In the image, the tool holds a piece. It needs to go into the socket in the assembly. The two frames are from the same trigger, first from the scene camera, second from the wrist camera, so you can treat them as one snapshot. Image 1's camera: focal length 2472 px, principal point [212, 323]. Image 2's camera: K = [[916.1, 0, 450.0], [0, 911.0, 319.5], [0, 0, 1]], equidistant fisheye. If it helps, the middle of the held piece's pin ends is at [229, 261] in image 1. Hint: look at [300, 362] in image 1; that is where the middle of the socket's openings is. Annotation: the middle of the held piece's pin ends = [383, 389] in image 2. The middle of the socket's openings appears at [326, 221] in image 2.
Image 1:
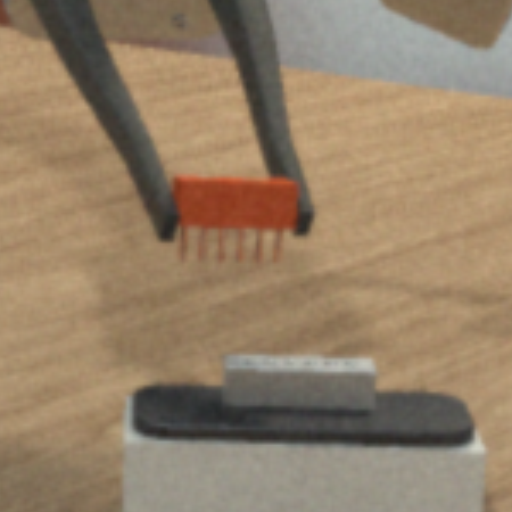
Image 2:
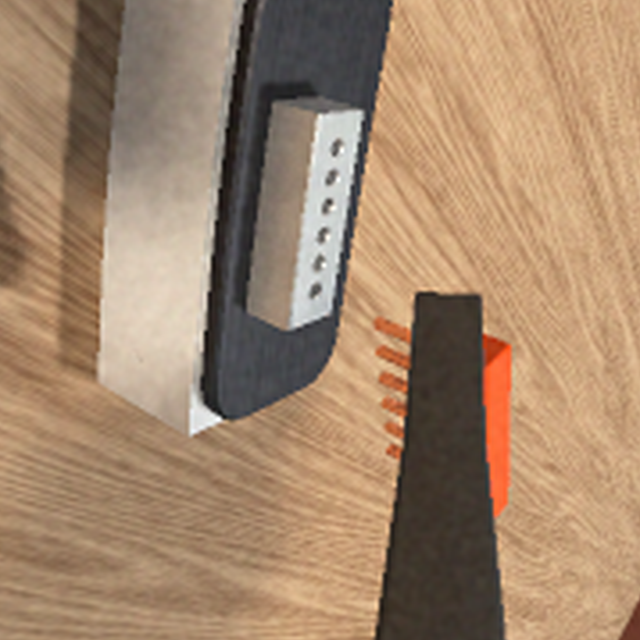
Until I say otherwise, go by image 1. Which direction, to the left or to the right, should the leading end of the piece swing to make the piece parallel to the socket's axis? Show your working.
Leading end at [229, 261]
20 mm back along its center line: [236, 183]
If it were straight, that would be at [232, 184]
The difference has a component of 3.1 px to the right
At about 3.99 px/mm, that's 3.1 / 3.99 = 0.8 mm
Its rear end leans asin(0.8 / 20) = 2° that way, so its leading end points to the left
Answer: right
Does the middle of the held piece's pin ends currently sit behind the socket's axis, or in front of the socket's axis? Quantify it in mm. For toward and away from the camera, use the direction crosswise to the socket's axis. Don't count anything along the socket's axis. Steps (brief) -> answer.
Image 1: leading end at [229, 261], socket at [300, 362]
Image 2: leading end at [383, 389], socket at [326, 221]
Let g be the gap along the axis, d the offset away from image 1's camera, and s the offset to the right in image 1
s ≈ -18.8 mm
In image 1 it looks 24.6 mm out along the axis: 0.96 g + 0.26 d = 24.6
In image 2 it looks 17.2 mm out along the axis: 0.83 g - 0.52 d - 0.17 s = 17.2
Solving: g = 23.0 mm, d = 9.8 mm
Answer: behind, 9.8 mm
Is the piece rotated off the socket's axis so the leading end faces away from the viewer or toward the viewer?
toward
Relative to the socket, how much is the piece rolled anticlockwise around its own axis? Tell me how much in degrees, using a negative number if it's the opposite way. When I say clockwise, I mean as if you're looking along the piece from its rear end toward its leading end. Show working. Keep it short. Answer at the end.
Across its leading end, its midline runs from [179, 260] to [279, 263]
Matched to the socket, that would run from [176, 257] to [282, 265]
So it's rolled about 18° anticlockwise
Answer: +18
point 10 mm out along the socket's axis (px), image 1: [301, 324]
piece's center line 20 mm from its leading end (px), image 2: [493, 440]
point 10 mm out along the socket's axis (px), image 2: [374, 239]
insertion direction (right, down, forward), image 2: [-0.85, -0.35, 0.40]
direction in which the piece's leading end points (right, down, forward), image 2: [-0.81, -0.33, 0.48]
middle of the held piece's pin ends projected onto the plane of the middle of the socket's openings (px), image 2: [270, 336]
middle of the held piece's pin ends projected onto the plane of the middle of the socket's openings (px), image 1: [226, 349]
